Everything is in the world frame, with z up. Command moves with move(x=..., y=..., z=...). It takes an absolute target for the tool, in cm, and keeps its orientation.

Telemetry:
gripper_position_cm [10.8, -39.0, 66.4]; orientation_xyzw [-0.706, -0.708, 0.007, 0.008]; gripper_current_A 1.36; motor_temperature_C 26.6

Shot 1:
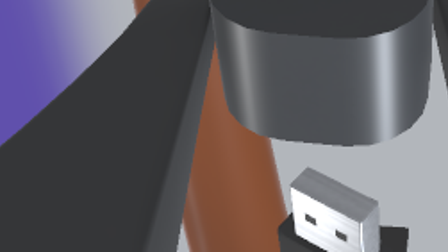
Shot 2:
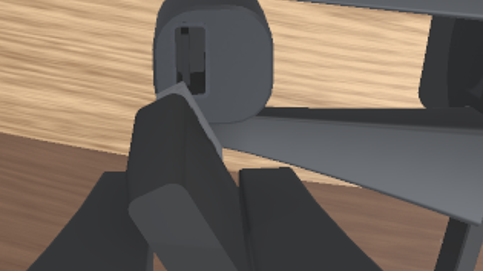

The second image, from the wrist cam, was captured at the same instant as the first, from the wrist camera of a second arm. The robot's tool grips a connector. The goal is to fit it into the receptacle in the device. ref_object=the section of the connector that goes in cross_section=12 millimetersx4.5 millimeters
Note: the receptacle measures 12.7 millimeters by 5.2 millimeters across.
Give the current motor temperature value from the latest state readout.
26.6 C
